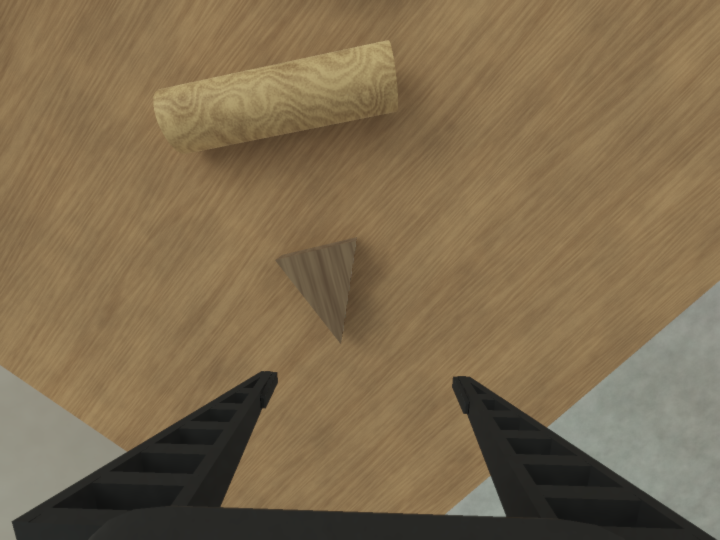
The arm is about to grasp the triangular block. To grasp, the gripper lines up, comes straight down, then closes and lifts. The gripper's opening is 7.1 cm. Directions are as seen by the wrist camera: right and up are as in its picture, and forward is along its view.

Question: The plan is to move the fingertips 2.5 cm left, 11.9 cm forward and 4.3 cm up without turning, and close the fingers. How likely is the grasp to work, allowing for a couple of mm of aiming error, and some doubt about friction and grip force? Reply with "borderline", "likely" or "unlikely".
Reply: likely

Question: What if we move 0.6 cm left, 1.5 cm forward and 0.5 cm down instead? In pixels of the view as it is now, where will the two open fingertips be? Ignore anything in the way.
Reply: [273, 376] and [430, 380]

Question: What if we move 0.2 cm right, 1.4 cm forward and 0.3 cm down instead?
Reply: [289, 374] and [447, 378]

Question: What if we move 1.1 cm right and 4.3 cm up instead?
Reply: [304, 272] and [478, 275]

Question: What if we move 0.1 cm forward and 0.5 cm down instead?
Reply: [278, 389] and [451, 393]
